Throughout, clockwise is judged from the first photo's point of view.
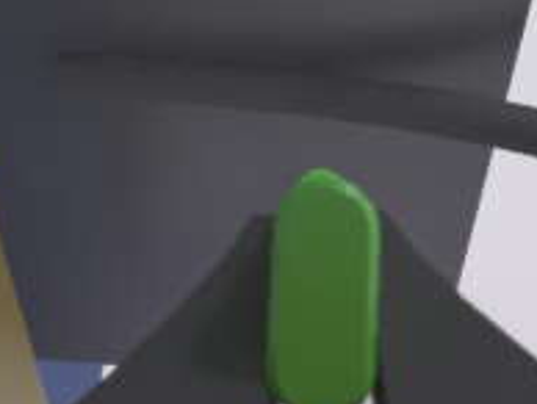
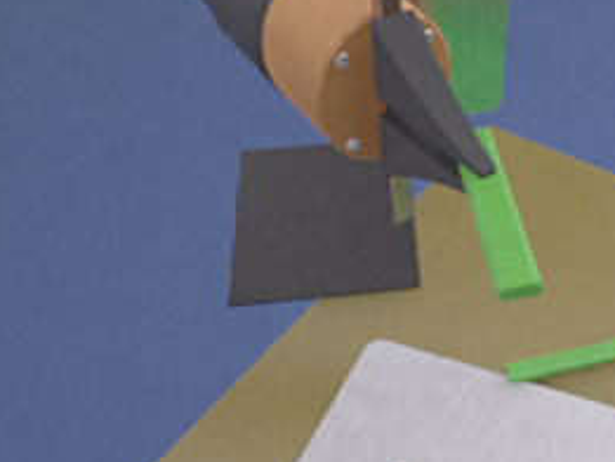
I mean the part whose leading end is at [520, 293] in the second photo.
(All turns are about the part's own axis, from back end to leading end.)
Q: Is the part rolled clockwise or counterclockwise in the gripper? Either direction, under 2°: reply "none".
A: Clockwise
